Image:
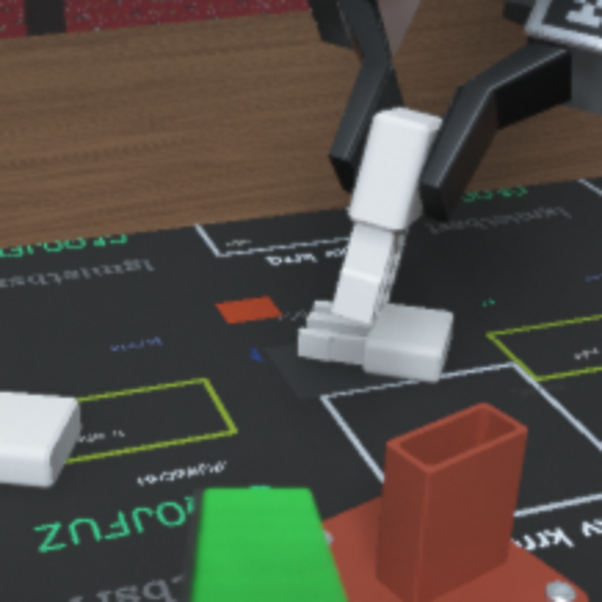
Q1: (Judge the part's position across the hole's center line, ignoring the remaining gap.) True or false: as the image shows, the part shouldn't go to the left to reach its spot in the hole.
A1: True
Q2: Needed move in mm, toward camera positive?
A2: 24.3 mm
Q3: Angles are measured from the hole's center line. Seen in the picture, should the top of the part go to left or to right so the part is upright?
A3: left
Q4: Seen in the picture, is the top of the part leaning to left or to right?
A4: right
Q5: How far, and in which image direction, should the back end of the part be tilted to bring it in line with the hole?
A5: 11° to the left
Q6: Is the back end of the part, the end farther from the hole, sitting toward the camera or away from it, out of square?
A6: Away from it
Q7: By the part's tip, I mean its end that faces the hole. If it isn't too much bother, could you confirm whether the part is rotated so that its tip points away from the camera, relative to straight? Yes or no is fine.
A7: No
